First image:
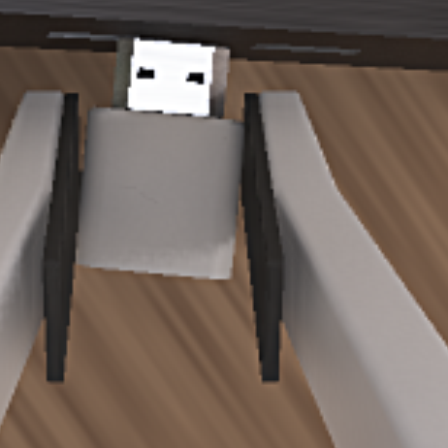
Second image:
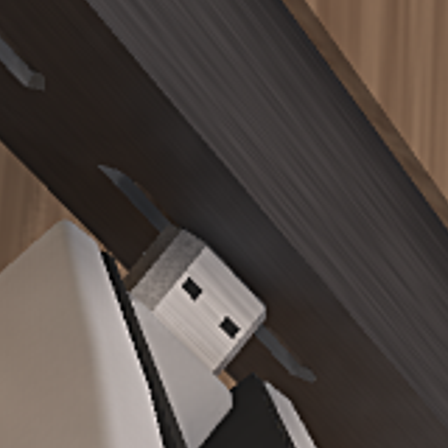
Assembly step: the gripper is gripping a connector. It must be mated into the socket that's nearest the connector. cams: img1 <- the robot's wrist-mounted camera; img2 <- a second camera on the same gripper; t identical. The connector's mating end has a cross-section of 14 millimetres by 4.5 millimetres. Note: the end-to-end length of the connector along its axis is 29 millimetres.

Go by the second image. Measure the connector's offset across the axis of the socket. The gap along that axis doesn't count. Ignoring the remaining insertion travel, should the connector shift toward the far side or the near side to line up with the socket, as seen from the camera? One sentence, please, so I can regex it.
It should shift toward the near side.

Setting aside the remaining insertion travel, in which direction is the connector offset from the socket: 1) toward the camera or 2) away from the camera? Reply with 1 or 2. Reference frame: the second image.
2

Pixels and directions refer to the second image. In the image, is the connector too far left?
No

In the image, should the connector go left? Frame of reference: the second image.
Yes

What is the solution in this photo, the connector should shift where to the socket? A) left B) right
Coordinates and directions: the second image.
A

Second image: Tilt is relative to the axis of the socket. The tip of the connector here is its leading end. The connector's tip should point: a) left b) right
a

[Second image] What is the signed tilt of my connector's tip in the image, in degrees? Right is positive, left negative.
4.9°
